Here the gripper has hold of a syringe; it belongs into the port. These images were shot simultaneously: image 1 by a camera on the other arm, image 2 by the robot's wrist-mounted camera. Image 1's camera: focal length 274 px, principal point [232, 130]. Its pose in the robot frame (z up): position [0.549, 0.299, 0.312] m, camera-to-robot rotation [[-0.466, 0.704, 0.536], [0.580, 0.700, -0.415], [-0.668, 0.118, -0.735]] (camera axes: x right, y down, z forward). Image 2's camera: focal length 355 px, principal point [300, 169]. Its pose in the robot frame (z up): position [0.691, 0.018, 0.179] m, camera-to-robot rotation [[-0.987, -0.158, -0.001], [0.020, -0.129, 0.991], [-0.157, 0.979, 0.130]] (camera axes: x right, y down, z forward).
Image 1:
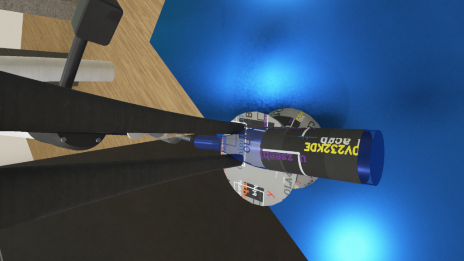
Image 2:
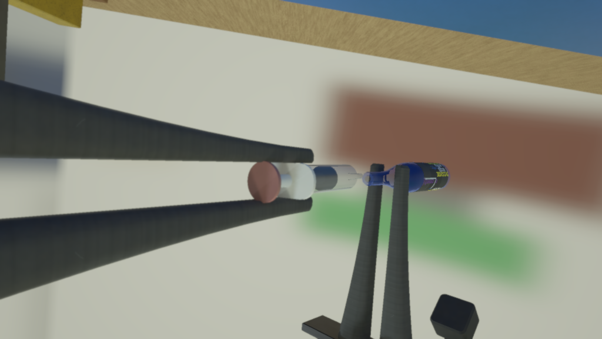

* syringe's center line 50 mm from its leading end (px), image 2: [311, 178]
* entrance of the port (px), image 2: [367, 178]
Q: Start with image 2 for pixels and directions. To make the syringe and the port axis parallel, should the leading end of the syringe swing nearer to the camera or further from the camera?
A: nearer
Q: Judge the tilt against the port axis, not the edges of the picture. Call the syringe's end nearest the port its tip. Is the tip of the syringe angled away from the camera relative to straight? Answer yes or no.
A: yes
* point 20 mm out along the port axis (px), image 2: [347, 179]
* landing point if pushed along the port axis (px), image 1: [201, 140]
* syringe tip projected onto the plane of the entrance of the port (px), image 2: [369, 175]
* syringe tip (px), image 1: [191, 139]
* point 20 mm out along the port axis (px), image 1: [178, 139]
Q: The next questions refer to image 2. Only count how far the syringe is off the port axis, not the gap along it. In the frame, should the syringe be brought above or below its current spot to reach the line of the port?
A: Below
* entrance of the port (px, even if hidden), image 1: [198, 141]
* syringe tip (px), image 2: [360, 175]
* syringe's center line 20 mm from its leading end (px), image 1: [172, 133]
